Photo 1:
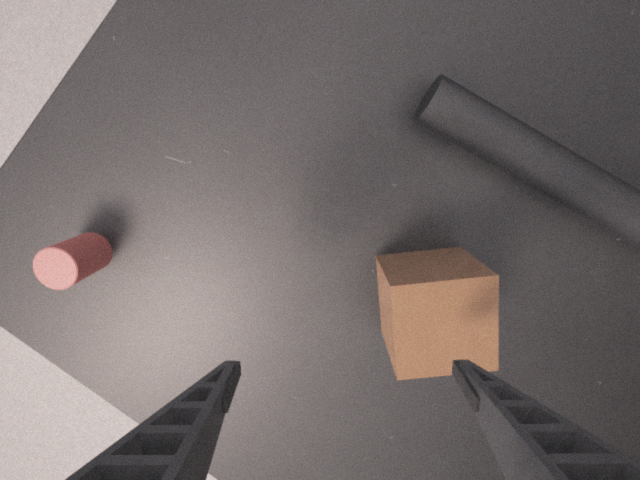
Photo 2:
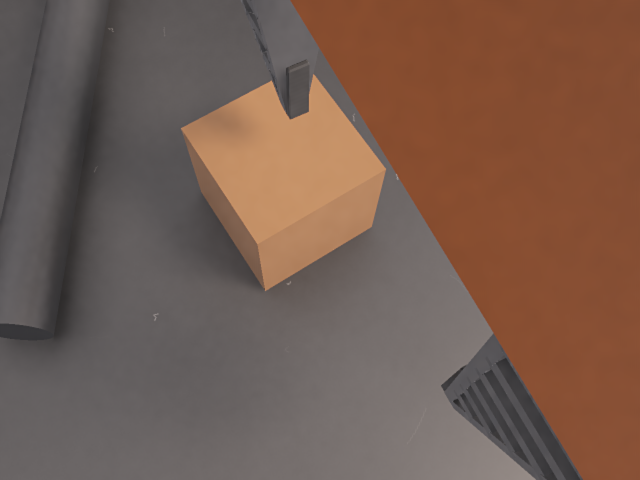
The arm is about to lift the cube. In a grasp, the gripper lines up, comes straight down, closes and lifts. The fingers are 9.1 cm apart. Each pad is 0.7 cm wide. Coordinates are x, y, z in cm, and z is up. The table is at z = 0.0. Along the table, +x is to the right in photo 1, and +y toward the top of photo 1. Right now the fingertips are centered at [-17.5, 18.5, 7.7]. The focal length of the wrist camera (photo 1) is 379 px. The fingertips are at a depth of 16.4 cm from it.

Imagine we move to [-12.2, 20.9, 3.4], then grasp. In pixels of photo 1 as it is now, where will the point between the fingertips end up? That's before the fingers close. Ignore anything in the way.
[441, 280]

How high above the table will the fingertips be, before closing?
3.4 cm

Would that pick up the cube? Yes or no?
Yes
